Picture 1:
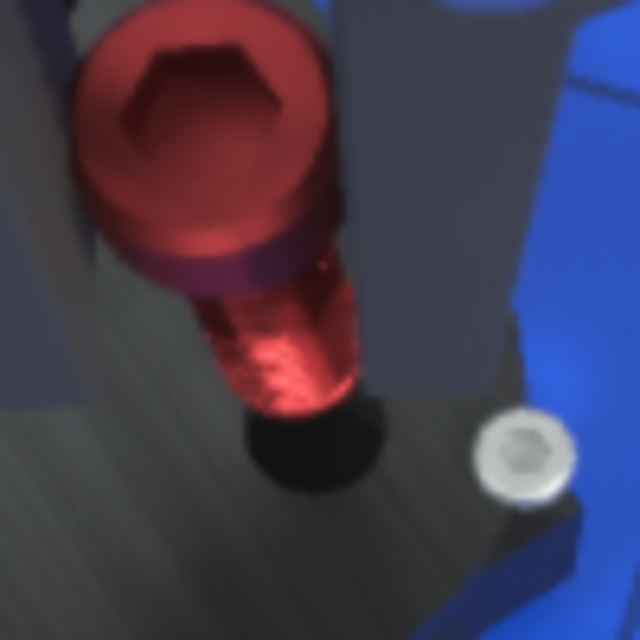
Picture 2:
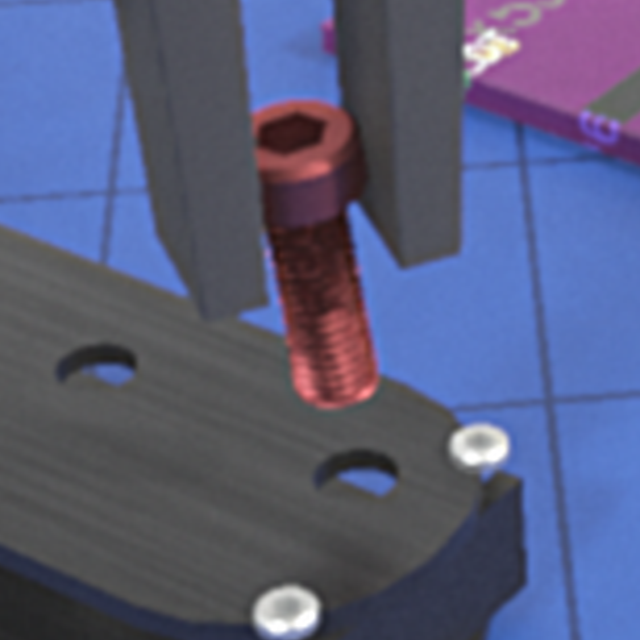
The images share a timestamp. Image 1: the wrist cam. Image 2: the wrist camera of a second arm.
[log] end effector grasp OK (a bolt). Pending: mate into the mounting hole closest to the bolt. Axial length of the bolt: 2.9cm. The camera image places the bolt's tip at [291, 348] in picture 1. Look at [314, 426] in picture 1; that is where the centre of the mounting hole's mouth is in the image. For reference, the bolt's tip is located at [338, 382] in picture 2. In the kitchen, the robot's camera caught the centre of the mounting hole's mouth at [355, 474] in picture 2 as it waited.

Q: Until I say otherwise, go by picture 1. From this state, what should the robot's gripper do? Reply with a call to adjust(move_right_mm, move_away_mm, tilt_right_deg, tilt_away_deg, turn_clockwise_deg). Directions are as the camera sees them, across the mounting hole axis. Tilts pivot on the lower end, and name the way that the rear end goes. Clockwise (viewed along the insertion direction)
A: adjust(0.7, -0.4, 5, 1, 0)

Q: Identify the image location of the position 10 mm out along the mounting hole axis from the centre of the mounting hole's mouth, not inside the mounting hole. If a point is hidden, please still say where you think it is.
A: [306, 361]

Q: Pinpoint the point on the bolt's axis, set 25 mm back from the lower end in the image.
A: [214, 150]

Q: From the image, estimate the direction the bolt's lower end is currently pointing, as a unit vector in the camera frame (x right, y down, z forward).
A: [0.06, 0.24, 0.97]

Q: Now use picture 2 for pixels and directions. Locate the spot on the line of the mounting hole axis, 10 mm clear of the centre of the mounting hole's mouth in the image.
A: [347, 391]

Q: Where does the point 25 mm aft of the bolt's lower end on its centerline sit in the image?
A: [296, 168]

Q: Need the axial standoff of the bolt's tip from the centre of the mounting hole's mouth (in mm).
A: 11 mm

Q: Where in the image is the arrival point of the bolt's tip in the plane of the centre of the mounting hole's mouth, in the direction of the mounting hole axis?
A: [347, 475]

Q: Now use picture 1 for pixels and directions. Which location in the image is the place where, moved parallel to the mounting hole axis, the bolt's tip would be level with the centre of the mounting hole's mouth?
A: [302, 420]

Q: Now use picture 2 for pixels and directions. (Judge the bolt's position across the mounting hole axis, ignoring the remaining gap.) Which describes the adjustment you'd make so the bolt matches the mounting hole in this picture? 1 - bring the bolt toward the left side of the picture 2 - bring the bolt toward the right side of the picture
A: 2

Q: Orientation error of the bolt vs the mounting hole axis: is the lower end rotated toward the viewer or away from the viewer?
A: Away

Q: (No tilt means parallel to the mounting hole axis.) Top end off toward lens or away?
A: toward
